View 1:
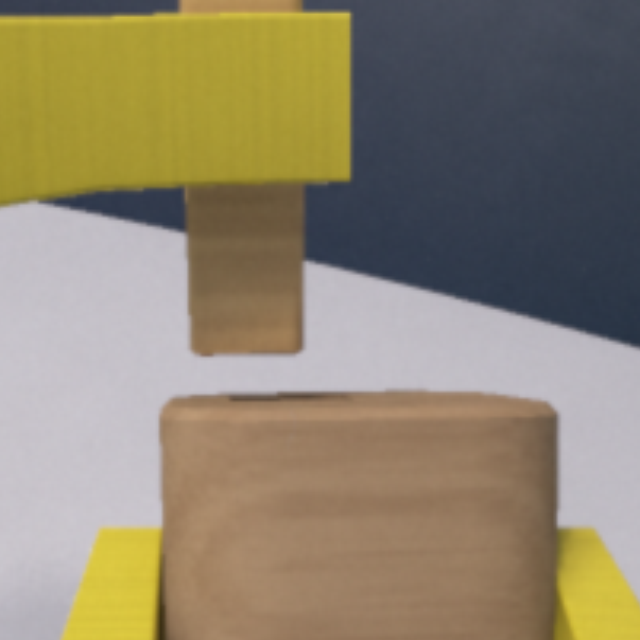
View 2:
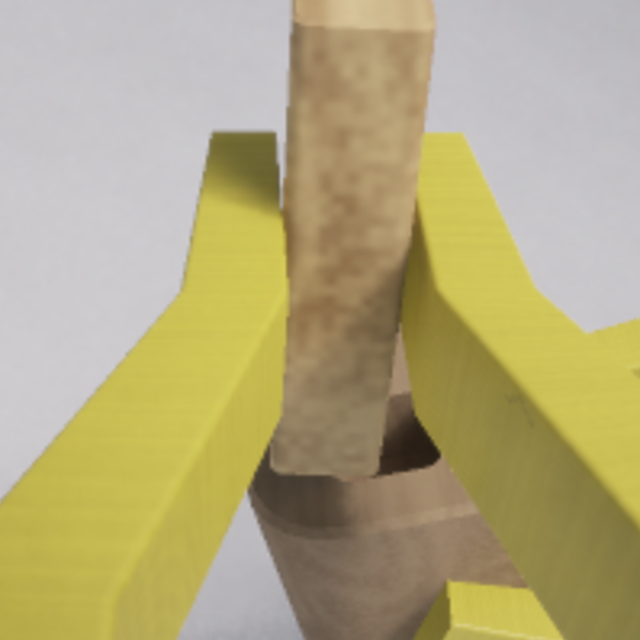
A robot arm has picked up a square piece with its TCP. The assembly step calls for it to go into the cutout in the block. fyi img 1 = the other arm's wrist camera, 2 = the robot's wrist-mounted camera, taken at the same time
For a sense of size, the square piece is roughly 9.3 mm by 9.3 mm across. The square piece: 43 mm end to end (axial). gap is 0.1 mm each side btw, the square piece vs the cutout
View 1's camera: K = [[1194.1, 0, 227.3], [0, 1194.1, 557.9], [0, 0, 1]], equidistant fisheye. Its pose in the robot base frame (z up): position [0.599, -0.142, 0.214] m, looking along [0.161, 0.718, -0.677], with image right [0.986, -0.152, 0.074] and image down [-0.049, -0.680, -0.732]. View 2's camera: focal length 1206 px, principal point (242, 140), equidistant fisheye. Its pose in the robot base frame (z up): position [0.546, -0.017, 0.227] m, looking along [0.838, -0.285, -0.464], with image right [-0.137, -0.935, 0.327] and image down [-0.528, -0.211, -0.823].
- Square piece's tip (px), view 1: (247, 342)
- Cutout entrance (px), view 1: (289, 397)
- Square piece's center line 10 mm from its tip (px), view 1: (245, 225)
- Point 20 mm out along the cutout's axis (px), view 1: (283, 151)
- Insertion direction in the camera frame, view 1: [0.02, 0.98, 0.17]
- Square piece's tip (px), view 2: (324, 437)
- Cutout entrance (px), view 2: (384, 435)
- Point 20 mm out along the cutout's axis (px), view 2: (343, 274)
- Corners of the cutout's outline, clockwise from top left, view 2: (329, 407), (428, 388), (442, 464), (336, 484)
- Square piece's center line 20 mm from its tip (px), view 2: (340, 262)
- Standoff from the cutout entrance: 0.46 cm
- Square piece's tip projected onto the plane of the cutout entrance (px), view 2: (334, 469)
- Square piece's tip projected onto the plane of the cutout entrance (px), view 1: (248, 396)
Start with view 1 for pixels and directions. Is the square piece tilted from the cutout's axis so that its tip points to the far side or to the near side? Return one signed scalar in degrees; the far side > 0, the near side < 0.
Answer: 15
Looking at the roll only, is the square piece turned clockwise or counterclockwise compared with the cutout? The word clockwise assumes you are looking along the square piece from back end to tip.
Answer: Clockwise
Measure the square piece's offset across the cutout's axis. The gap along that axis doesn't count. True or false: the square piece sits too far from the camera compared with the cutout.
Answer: True
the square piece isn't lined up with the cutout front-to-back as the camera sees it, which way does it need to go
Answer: forward, toward the camera
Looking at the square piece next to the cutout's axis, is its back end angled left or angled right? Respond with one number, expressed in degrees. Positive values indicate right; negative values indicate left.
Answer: 1
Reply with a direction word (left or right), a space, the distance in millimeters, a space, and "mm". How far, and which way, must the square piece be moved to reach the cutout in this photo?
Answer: right 3.3 mm
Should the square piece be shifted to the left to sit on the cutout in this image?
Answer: No
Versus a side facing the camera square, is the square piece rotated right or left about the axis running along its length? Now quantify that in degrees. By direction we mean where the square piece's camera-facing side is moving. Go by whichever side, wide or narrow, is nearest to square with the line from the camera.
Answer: 1° left
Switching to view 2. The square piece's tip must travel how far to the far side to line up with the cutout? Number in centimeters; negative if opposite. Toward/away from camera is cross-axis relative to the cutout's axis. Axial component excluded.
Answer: 0.24
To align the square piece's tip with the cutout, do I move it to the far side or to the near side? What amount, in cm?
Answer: 0.24 cm to the far side
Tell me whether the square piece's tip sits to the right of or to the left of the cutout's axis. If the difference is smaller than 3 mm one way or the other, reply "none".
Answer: Left
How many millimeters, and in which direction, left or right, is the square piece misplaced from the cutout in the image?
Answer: 5.2 mm, left
